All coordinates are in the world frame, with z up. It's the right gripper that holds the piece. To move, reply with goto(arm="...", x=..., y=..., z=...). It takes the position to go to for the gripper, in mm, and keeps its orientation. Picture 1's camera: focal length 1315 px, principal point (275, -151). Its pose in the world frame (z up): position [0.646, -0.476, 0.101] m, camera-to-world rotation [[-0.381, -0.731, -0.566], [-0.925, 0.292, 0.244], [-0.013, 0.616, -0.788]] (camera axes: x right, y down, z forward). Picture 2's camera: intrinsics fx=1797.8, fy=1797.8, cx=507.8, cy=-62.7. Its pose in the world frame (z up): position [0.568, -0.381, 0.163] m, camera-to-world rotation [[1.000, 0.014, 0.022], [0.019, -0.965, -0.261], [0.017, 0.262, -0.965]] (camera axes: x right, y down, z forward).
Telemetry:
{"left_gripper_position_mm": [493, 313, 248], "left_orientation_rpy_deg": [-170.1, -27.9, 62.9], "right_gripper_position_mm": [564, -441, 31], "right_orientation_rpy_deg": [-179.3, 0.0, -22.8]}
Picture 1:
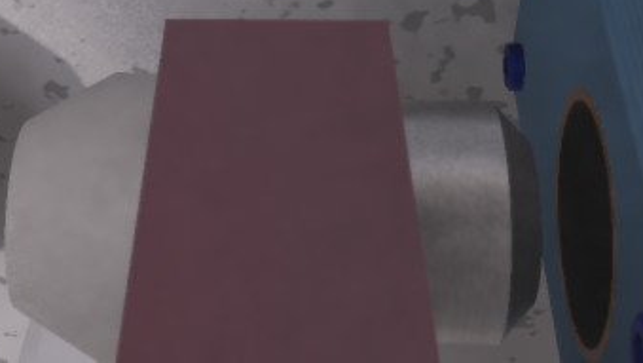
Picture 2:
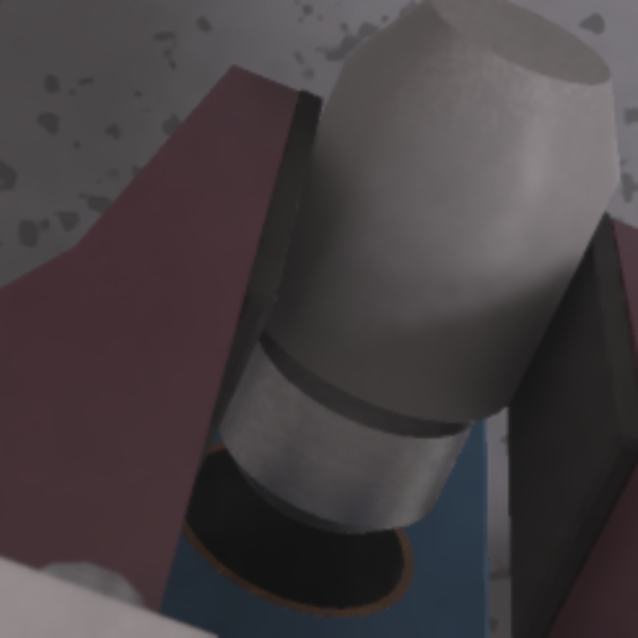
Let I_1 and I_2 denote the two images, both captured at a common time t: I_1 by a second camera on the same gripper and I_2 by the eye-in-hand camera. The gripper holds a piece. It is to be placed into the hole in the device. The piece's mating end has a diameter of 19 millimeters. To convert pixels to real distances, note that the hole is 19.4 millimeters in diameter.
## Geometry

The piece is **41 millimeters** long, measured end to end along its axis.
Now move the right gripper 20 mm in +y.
goto(arm="right", x=564, y=-421, z=31)
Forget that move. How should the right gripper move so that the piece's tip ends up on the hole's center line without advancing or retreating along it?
goto(arm="right", x=564, y=-441, z=31)
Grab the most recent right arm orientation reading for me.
[-179.3, 0.0, -22.8]
